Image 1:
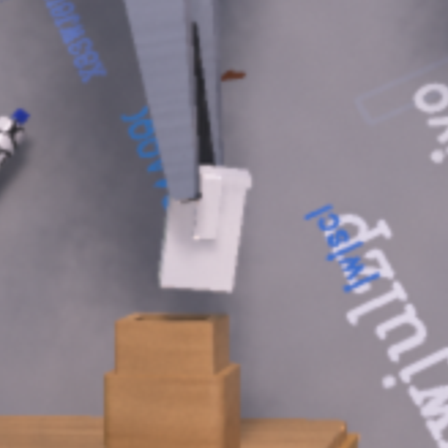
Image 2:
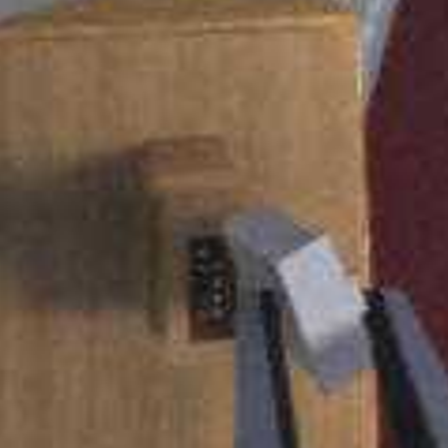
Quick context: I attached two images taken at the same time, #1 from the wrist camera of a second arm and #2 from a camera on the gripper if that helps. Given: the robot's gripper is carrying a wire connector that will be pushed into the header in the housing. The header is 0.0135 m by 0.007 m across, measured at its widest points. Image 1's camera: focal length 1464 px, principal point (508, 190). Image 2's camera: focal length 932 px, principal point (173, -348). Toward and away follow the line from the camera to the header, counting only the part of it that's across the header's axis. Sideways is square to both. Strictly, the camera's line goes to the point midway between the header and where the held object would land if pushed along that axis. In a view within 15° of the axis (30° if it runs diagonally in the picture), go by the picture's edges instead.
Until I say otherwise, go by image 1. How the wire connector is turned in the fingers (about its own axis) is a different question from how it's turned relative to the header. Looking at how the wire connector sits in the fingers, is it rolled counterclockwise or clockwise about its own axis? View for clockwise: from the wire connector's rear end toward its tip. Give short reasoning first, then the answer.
Across its tip, its midline runs from (159, 282) to (230, 287)
Square in the fingers, that would run from (161, 278) to (228, 291)
So it's rolled about 23° counterclockwise
So: counterclockwise
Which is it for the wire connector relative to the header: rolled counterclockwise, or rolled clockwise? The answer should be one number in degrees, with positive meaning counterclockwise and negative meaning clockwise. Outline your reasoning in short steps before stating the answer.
Across its tip, its midline runs from (159, 282) to (230, 287)
Matched to the header, that would run from (160, 278) to (229, 291)
So it's rolled about 20° counterclockwise
So: 20
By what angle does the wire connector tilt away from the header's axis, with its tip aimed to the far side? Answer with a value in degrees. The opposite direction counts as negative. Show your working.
If it were straight, the wire connector would be seen about 84° from end-on
It's seen about 73° from end-on
Its rear end leans 84 - 73 = 11° to the near side, so its tip points to the far side
So: 11
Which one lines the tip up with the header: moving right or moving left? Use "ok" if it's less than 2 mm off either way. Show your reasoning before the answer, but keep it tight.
Tip at (195, 285), header at (172, 318)
Gap along the axis ≈ 7.0 mm
Pushed straight in, it lands at (195, 322)
Its miss has a component of 22.5 px right
Scale that way ≈ 5.45 px/mm
Offset = 22.5 / 5.45 = 4.1 mm
So: left
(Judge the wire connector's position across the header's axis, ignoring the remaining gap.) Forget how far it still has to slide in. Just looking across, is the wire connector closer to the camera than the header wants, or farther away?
closer
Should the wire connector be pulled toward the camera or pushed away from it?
pushed
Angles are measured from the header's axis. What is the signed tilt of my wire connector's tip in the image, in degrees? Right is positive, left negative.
-7°
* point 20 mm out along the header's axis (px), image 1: (171, 213)
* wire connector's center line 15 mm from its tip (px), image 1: (205, 207)
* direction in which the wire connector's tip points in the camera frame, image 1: [-0.17, 0.97, 0.19]
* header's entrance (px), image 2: (211, 287)
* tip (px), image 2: (259, 263)
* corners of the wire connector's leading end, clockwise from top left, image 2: (220, 225), (260, 202), (299, 300), (258, 326)
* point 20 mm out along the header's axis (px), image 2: (241, 370)
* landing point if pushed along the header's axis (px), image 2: (248, 240)
